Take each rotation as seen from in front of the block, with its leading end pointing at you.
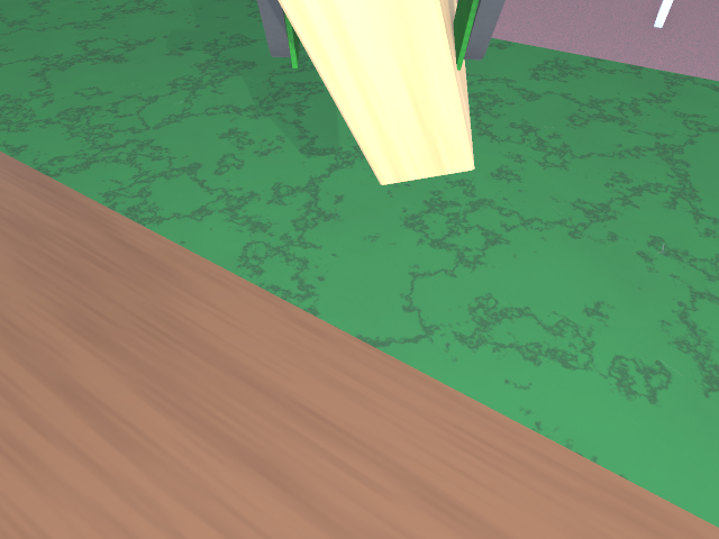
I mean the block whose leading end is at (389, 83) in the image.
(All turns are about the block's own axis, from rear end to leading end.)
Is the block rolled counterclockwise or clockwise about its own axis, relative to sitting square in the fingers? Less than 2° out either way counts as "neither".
counterclockwise
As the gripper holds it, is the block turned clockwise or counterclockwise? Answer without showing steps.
counterclockwise
